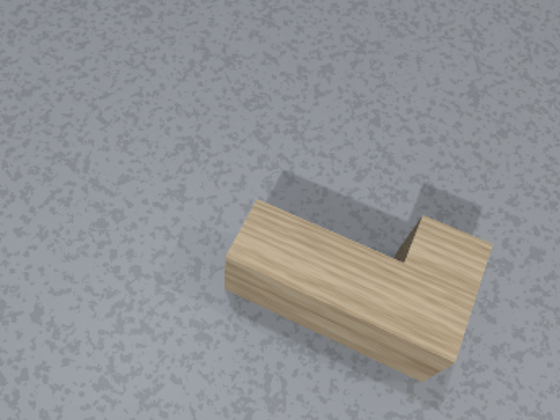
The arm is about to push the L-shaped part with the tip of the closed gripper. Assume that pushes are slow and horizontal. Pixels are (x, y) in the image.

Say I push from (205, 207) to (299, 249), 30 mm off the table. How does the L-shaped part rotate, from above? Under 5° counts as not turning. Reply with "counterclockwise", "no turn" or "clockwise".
no turn
